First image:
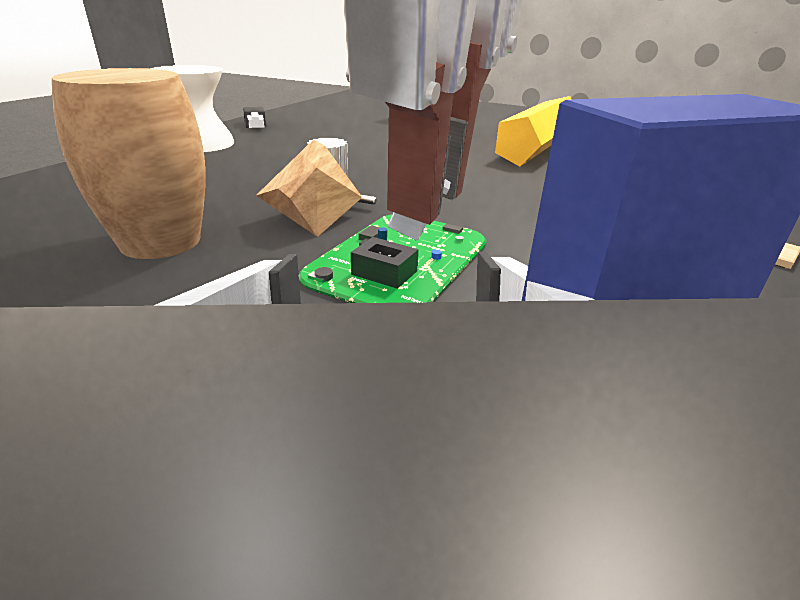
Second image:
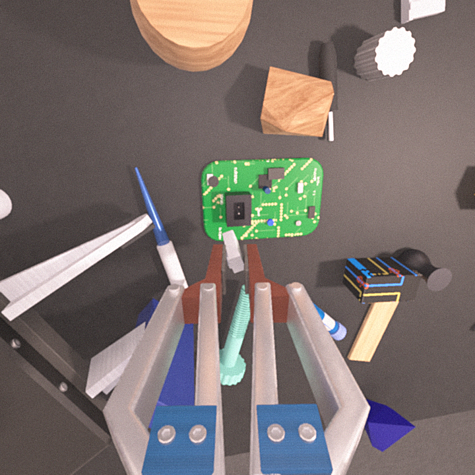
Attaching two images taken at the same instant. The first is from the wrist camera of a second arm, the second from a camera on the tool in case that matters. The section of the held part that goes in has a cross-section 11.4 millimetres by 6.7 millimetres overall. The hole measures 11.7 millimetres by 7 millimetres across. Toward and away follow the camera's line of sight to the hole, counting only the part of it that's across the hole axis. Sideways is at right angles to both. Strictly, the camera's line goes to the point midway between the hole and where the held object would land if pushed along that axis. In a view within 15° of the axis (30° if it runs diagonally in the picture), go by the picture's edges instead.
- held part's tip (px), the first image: (404, 229)
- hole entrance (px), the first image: (384, 250)
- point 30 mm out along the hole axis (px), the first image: (385, 172)
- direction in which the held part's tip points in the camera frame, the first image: [-0.40, 0.70, 0.59]
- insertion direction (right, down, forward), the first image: [-0.03, 0.85, 0.53]
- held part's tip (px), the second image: (230, 237)
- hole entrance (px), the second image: (239, 211)
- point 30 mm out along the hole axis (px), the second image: (247, 226)
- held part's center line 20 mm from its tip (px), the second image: (236, 262)
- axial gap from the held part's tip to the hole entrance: 14.3 mm
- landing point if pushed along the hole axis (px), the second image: (227, 229)
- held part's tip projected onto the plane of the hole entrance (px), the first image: (402, 266)
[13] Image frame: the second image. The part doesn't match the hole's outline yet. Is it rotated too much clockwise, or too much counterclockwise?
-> It's rotated too much counterclockwise.
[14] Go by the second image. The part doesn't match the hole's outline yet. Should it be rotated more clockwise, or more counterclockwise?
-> It should be rotated more clockwise.
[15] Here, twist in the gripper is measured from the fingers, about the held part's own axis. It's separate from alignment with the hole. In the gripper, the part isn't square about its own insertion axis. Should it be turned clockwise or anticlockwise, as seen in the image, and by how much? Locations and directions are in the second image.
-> clockwise, 16°
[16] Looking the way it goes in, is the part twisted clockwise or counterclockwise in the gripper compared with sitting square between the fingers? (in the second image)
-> It's twisted counterclockwise in the gripper.
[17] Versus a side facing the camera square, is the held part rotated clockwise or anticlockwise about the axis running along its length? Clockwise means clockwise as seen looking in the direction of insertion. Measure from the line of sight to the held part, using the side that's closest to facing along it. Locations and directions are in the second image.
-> anticlockwise
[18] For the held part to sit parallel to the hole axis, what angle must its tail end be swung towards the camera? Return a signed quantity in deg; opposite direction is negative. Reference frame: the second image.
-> 23
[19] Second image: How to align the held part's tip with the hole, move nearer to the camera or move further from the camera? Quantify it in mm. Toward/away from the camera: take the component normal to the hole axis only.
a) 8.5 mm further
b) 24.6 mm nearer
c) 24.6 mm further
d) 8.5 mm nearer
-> d
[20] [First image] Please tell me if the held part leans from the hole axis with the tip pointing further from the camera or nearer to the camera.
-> further
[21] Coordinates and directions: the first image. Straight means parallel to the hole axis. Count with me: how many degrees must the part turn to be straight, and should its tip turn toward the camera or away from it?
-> 8 degrees, toward the camera.
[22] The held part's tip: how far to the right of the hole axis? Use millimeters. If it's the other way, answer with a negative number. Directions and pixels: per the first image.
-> 6.7
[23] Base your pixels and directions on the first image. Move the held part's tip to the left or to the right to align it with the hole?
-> left
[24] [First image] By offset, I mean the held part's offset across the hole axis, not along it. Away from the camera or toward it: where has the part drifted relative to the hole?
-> Toward it
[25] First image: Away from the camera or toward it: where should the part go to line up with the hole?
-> Away from it
